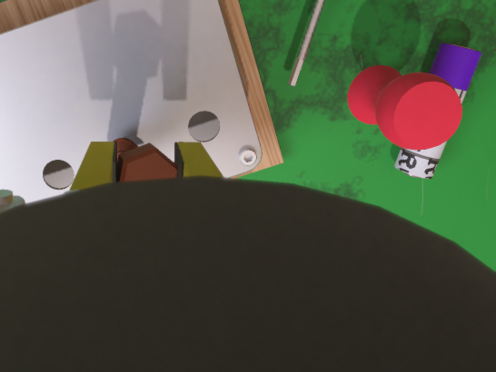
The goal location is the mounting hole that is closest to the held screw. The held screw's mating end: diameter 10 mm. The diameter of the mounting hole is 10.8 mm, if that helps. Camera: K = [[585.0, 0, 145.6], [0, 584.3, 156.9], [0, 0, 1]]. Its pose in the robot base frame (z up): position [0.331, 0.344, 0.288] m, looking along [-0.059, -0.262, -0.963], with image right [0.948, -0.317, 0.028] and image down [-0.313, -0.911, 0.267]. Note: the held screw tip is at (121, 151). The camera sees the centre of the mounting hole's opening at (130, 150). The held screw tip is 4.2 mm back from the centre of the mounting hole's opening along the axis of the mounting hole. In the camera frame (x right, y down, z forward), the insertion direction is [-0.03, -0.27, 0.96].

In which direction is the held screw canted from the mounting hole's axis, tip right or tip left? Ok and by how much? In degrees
left, 10°
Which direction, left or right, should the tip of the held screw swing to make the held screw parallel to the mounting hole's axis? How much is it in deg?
right, 10°
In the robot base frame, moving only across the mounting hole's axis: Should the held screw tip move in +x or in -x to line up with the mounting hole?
+x
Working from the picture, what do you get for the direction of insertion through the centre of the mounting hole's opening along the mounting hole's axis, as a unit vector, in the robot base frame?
[0.00, 0.00, -1.00]
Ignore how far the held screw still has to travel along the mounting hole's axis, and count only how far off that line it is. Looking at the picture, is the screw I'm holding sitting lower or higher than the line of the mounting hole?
higher
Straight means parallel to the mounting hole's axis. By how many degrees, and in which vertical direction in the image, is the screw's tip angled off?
4° down
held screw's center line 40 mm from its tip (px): (147, 178)
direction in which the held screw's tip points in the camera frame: [-0.21, -0.19, 0.96]
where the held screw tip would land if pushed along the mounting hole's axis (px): (122, 148)
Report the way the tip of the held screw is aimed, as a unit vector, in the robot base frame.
[-0.20, -0.02, -0.98]
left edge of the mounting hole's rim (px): (114, 151)
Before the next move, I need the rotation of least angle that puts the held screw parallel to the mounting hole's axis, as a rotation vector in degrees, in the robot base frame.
[1, -11, 0]
